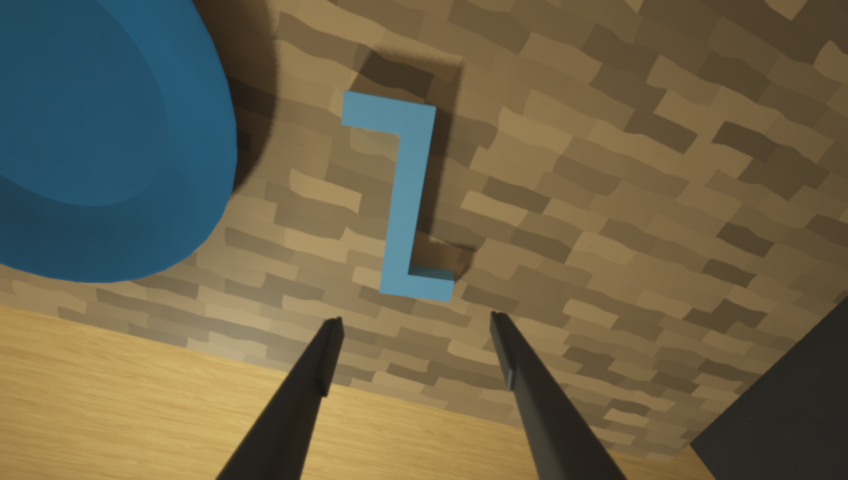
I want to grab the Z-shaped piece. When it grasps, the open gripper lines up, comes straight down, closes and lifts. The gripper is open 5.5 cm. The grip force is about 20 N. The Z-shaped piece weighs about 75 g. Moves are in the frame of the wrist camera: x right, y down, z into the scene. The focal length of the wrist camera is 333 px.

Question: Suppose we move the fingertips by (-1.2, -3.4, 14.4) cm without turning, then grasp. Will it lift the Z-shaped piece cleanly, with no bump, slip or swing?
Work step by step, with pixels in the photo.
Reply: Open fingertips: (372, 237) and (440, 234)
Their height above the table: 0.7 cm
Way in: clear.
The fingers overlap it by 1.1 cm from their tips.
Width at the pads: 2.1 cm
Once gripped, the pads press on it about 10° from head-on.
Weight: about 75 g
Center of mass: (404, 207), 2.5 cm horizontally from the middle of where it's gripped
The pads can hold that.
Answer: Yes.
